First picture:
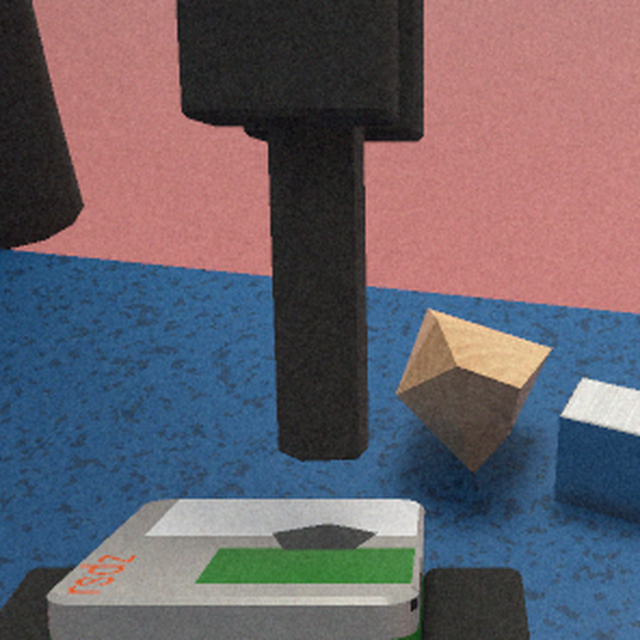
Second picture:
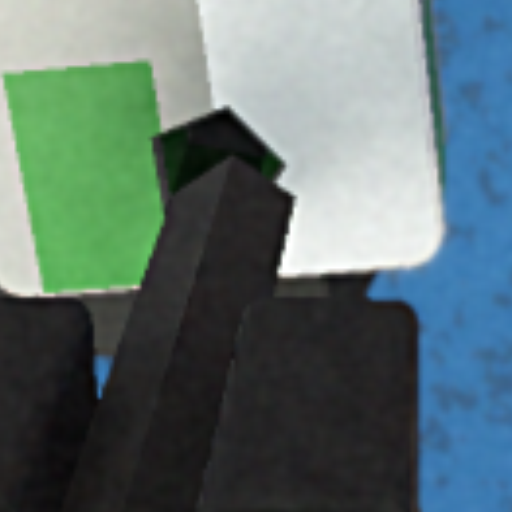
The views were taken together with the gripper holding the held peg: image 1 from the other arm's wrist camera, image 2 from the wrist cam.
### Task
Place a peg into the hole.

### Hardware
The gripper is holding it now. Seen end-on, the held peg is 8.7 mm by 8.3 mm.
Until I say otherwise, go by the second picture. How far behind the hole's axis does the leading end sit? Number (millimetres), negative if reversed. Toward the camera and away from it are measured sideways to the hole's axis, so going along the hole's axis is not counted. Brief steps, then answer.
The second picture: leading end at [235, 213], hole at [215, 171]
The first picture: leading end at [325, 453], hole at [323, 537]
Let g be the gap along the axis, d the offset away from the second picture's camera, and s the offset to the right in the second picture
s ≈ 2.2 mm
In the second picture it looks 2.4 mm out along the axis: 0.41 g + 0.91 d - 0.02 s = 2.4
In the first picture it looks 8.0 mm out along the axis: 0.97 g - 0.12 d + 0.23 s = 8.0
Solving: g = 7.6 mm, d = -0.8 mm
So: -0.8

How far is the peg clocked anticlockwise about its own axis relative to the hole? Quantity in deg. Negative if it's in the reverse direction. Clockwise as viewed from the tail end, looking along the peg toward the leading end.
+12
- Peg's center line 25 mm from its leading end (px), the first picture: [318, 178]
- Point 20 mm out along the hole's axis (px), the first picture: [317, 322]
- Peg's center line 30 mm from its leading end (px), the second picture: [173, 430]
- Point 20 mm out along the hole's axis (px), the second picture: [178, 292]
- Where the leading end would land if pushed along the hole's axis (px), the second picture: [246, 171]
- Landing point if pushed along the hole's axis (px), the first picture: [327, 531]

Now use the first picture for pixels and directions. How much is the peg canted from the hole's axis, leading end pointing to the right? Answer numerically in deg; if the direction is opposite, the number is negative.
0
